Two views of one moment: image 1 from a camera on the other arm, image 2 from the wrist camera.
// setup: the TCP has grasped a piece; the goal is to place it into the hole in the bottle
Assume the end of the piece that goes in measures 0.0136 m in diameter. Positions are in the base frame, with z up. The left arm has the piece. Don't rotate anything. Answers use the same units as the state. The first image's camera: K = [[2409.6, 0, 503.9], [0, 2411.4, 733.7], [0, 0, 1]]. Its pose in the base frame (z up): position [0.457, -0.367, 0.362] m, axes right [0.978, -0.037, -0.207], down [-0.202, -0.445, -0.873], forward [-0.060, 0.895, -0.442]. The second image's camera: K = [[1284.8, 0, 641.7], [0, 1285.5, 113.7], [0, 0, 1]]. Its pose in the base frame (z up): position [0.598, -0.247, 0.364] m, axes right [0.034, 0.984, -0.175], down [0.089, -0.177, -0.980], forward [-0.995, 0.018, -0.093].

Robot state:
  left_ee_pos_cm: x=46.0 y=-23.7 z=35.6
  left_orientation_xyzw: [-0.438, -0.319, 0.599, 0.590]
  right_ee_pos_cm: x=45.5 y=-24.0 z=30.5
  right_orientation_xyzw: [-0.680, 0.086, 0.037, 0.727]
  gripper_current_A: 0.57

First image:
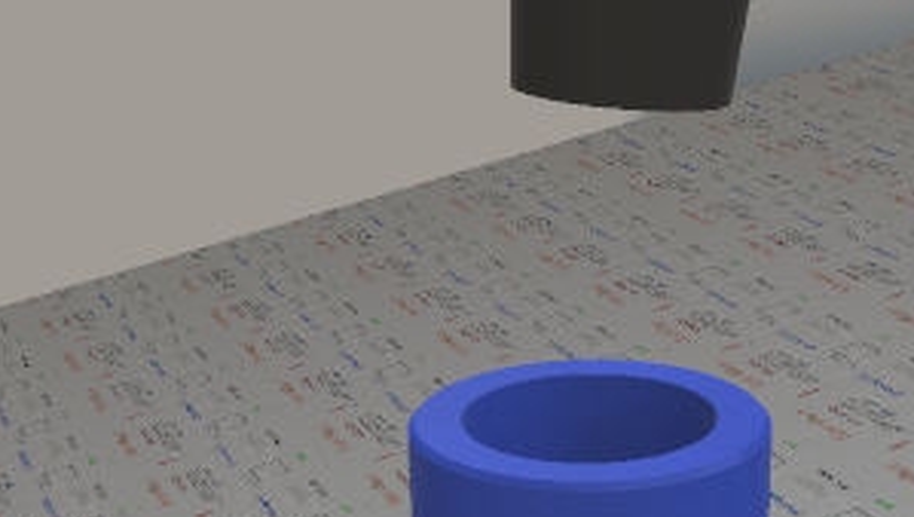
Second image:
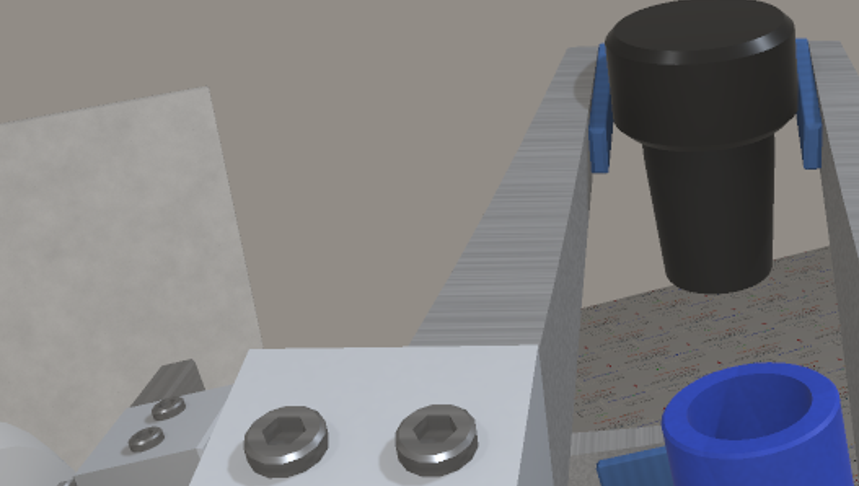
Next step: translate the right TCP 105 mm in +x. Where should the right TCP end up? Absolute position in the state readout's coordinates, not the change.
x=56.0 y=-24.0 z=30.5
